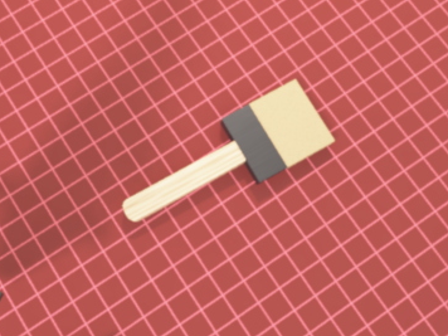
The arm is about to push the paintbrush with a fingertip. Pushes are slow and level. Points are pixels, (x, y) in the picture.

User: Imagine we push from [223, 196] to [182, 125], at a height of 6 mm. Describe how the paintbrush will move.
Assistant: It slides, and turns clockwise by about 40° (seen from above).
